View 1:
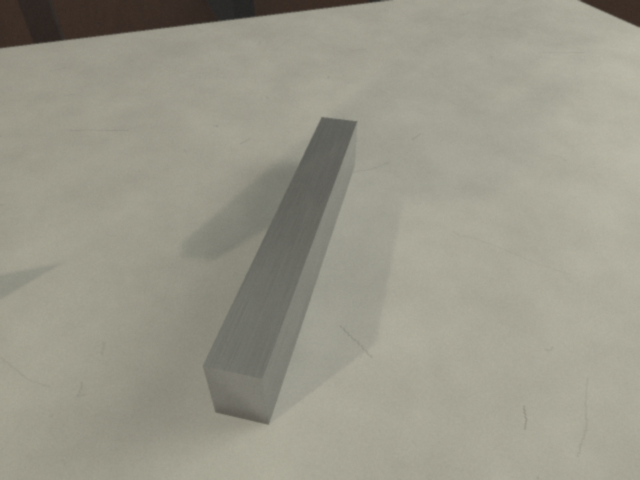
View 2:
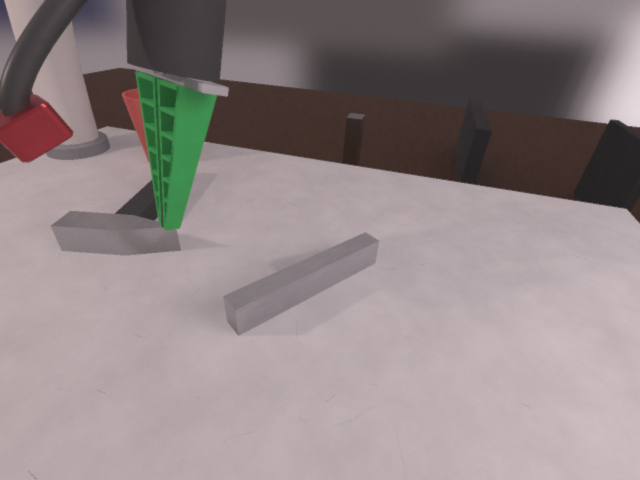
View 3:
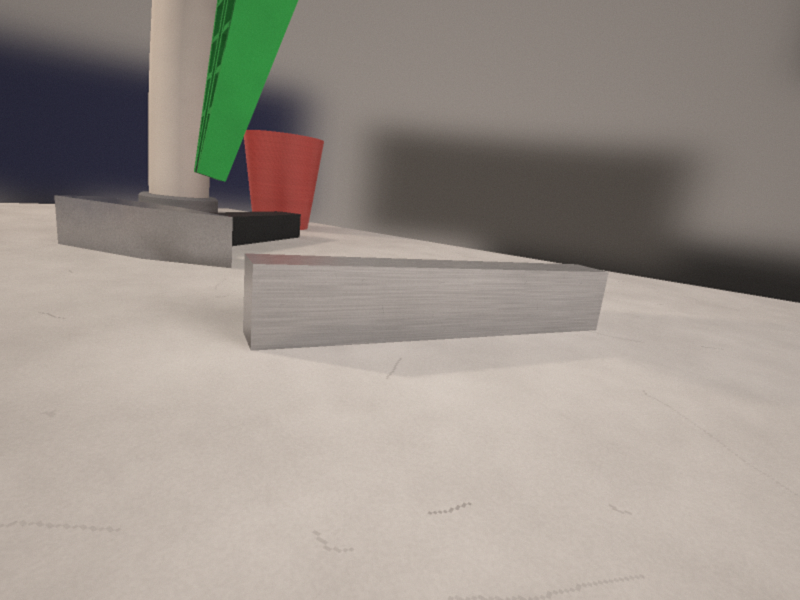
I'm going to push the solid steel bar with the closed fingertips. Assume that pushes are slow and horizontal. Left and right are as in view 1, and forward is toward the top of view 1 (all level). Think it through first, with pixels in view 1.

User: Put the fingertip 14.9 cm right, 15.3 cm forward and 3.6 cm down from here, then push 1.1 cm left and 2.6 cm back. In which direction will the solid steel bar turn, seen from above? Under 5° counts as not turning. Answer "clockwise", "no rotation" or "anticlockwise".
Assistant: Center of mass: (301, 236)
Path: (375, 126) to (358, 151)
The line of the push goes through the center of mass.
That leaves almost no lever to turn it.
Answer: no rotation
